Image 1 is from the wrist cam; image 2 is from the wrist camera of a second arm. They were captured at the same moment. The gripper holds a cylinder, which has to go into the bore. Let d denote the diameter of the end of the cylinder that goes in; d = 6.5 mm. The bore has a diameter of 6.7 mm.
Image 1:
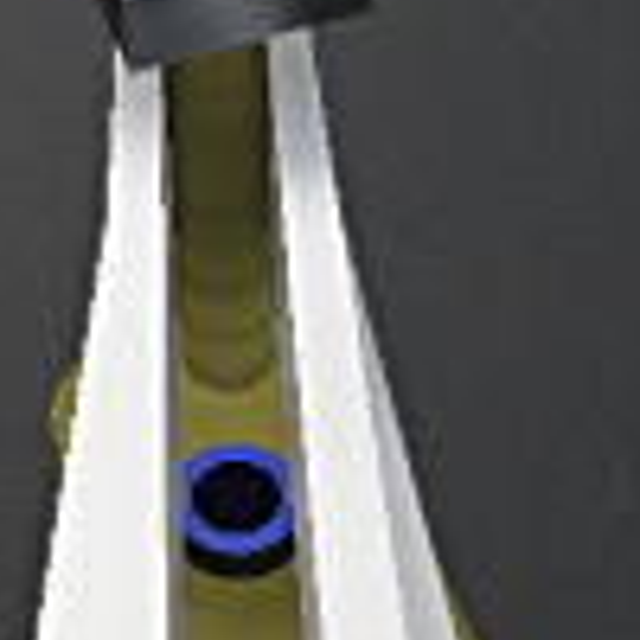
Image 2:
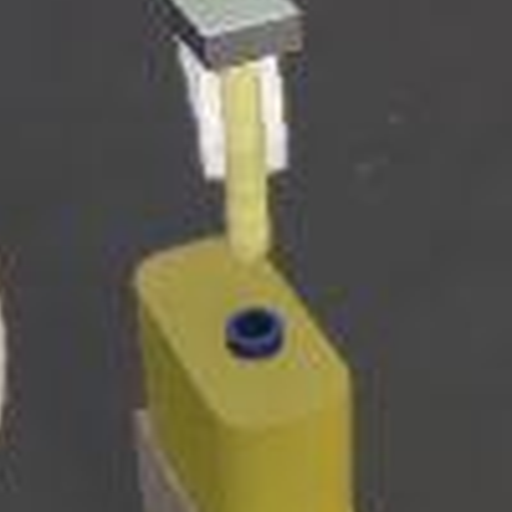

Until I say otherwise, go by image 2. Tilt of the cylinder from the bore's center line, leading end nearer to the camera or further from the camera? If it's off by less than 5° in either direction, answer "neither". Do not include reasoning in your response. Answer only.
neither
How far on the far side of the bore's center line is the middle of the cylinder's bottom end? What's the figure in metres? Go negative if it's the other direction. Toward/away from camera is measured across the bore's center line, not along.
0.0000
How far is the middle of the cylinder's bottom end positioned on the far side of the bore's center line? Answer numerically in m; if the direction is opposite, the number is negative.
0.0000
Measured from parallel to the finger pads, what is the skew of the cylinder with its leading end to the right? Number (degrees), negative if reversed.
0
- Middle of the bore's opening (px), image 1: (236, 497)
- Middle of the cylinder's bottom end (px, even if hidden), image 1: (228, 360)
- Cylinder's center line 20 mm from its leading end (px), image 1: (219, 169)
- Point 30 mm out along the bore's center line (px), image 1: (222, 233)
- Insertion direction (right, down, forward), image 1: [0.11, 0.72, 0.69]
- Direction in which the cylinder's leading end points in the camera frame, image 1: [0.11, 0.72, 0.69]
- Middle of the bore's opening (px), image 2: (253, 325)
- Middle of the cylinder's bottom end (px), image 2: (249, 247)
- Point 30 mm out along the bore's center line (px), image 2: (244, 178)
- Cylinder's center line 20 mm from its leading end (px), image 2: (242, 143)
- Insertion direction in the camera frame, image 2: [0.03, 0.81, 0.59]
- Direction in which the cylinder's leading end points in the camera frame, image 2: [0.03, 0.81, 0.59]
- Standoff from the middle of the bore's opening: 0.0164 m
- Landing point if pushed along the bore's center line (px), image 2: (254, 325)
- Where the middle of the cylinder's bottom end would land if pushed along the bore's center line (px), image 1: (235, 497)
